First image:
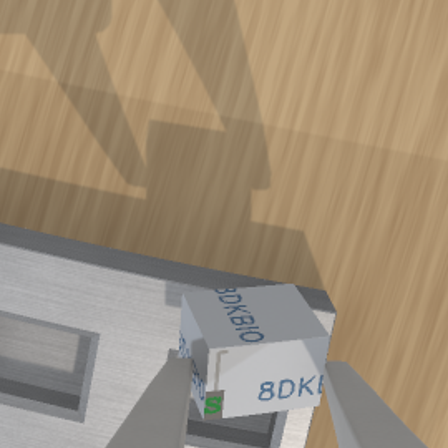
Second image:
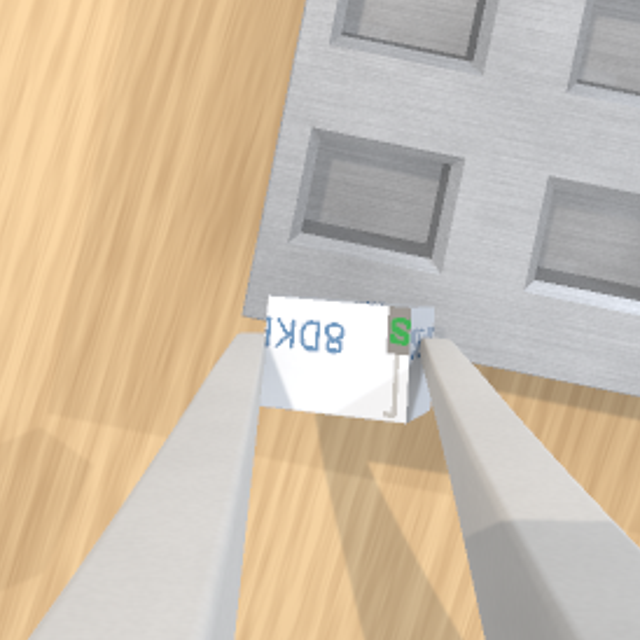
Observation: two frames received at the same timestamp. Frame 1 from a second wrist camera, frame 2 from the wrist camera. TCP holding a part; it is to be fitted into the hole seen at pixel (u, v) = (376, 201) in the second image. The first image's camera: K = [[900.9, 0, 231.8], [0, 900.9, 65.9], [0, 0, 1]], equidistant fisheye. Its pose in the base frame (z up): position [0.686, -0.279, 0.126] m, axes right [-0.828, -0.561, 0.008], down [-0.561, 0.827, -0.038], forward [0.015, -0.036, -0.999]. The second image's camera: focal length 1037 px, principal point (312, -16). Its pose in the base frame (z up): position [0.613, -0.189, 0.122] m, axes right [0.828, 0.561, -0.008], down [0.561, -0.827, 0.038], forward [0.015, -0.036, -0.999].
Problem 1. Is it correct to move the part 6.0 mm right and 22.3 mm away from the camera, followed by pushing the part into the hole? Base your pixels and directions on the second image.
No. That move goes the wrong way. Tilt the part's tail end 12.8° right and 21.1° away from the camera, pivoting on its leading end. Roll it 9.9° clockwise, as seen from its tail end. Move the part 6.0 mm right and 22.3 mm towards the camera. Then guide it straight in.
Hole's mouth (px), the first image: (223, 406)
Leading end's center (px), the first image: (235, 322)
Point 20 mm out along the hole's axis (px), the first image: (223, 438)
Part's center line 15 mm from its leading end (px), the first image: (257, 362)
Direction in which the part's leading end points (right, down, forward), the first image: [-0.28, -0.28, 0.92]
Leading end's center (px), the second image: (365, 351)
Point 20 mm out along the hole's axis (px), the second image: (383, 231)
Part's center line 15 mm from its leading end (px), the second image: (343, 355)
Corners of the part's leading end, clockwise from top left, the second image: (305, 296), (434, 307), (430, 410), (297, 395)
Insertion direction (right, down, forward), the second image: [0.01, -0.04, 1.00]
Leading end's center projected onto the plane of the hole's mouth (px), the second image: (362, 324)
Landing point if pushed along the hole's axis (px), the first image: (234, 308)
